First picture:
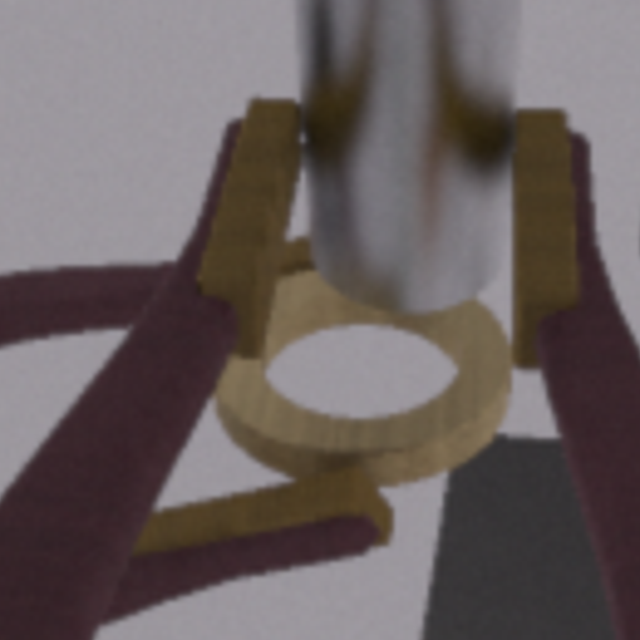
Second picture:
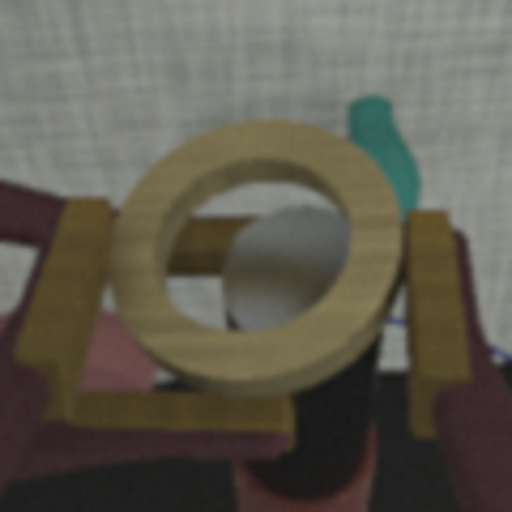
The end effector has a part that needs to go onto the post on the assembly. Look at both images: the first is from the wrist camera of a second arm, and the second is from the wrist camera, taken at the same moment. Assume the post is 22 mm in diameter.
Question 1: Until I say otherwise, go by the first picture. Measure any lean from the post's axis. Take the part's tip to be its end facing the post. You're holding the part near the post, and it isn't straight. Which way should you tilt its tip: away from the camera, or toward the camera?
toward

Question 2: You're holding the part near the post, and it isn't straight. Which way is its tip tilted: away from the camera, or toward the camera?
away

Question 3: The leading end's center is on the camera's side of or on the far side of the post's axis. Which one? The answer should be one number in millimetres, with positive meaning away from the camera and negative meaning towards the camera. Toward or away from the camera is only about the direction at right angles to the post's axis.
-5

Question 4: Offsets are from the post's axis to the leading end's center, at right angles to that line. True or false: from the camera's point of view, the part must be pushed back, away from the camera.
True
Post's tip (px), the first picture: (408, 240)
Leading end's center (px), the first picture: (360, 350)
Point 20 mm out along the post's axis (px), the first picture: (410, 359)
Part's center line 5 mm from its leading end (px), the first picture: (361, 384)
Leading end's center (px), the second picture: (260, 264)
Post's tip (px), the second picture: (306, 277)
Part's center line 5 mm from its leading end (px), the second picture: (252, 242)
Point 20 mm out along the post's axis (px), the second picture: (307, 194)
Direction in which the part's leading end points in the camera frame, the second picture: [0.13, 0.59, 0.80]
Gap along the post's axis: 13 mm
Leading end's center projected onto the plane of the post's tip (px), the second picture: (262, 312)
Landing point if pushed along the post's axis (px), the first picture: (356, 273)

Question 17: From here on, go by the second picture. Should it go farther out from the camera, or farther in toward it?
Farther out from the camera, 5 mm.

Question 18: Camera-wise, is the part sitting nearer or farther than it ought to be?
nearer

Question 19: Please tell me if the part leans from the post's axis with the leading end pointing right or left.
Right
